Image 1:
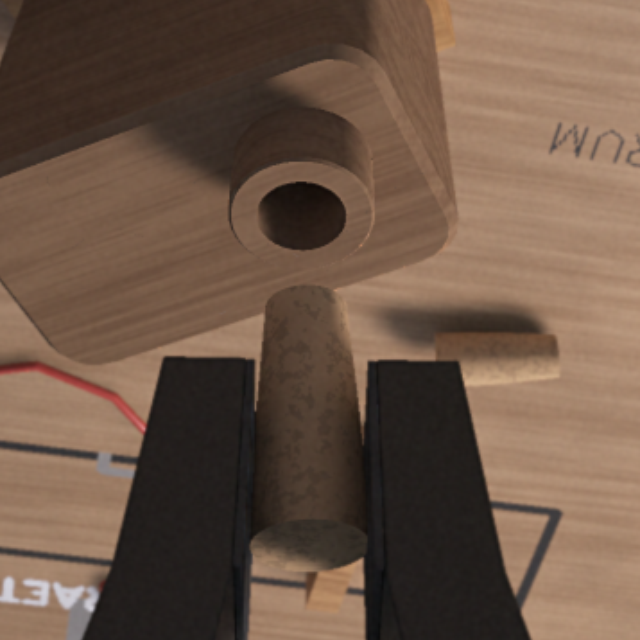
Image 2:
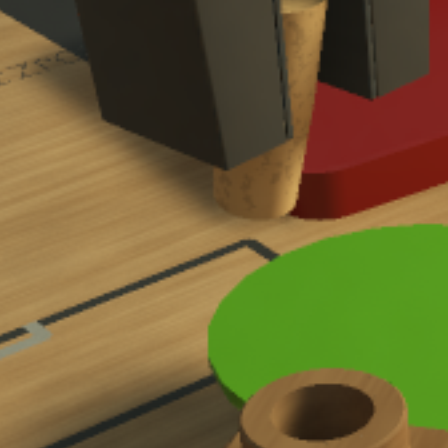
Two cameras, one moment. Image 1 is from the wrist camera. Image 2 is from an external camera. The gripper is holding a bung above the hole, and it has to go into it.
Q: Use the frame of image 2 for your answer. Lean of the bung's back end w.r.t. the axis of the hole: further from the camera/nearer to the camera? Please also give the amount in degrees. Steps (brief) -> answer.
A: If it were straight, the bung would be seen about 63° from end-on
It's seen about 56° from end-on
Its back end leans 63 - 56 = 7° nearer to the camera, so its tip points further from the camera
Final answer: 7° nearer
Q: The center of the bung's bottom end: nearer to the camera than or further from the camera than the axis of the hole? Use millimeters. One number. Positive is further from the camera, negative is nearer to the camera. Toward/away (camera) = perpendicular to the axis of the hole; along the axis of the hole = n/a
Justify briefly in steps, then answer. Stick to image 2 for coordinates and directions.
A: Image 2: tip at (255, 196), hole at (322, 411)
Image 1: tip at (305, 308), hole at (301, 216)
Let g be the gap along the axis, d the offset away from image 2's camera, and s the offset to the right in image 2
s ≈ -5.2 mm
In image 2 it looks 25.1 mm out along the axis: 0.83 g + 0.55 d + 0.01 s = 25.1
In image 1 it looks 10.2 mm out along the axis: 0.66 g - 0.57 d + 0.49 s = 10.2
Solving: g = 25.5 mm, d = 7.2 mm
Final answer: 7.2
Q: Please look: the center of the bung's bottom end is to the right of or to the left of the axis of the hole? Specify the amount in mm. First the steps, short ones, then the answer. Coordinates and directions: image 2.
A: Tip at (255, 196), hole at (322, 411)
Gap along the axis ≈ 25.4 mm
Pushed straight in, it lands at (275, 383)
Its miss has a component of 44.1 px to the left
Scale that way ≈ 8.5 px/mm
Offset = 44.1 / 8.5 = 5.2 mm
Final answer: 5.2 mm left
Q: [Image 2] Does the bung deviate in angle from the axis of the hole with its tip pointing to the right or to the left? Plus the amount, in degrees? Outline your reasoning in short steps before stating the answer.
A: Tip at (255, 196)
10 mm back along its center line: (260, 121)
If it were straight, that would be at (246, 116)
The difference has a component of 14.0 px to the right
At about 9.15 px/mm, that's 14.0 / 9.15 = 1.5 mm
Its back end leans asin(1.5 / 10) = 9° that way, so its tip points to the left
Final answer: 9° left
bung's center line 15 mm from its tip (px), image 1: (308, 431)
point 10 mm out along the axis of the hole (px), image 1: (300, 269)
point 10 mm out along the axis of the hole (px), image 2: (315, 339)
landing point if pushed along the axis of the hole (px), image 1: (308, 165)
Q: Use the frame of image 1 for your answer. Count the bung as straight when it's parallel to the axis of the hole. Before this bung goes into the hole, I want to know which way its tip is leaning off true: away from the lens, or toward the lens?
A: Toward the lens
